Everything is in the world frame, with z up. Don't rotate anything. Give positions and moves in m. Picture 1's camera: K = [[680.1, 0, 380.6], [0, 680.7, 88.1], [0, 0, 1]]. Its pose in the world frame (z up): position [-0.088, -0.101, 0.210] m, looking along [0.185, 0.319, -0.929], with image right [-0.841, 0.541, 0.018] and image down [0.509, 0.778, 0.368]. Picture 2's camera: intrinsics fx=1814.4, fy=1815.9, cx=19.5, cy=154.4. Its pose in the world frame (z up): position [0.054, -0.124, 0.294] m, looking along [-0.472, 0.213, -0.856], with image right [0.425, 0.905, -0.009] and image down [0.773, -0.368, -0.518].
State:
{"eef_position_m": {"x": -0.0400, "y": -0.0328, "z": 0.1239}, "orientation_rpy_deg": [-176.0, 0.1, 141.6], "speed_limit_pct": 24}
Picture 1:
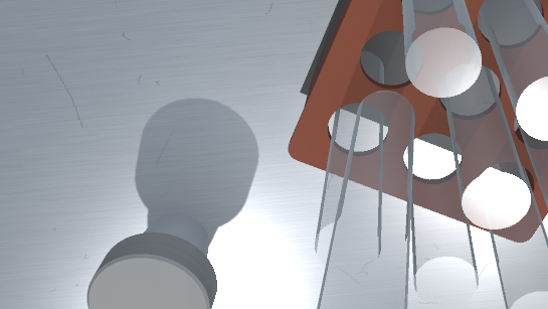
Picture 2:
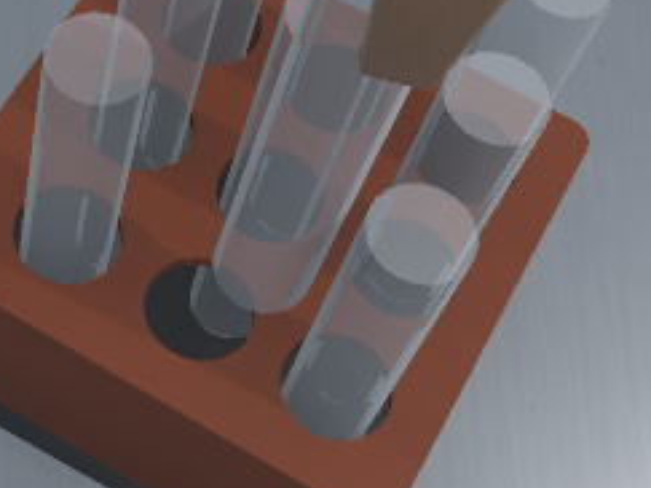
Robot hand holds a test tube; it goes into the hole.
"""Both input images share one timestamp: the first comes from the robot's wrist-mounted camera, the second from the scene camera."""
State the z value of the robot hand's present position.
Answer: 0.1239
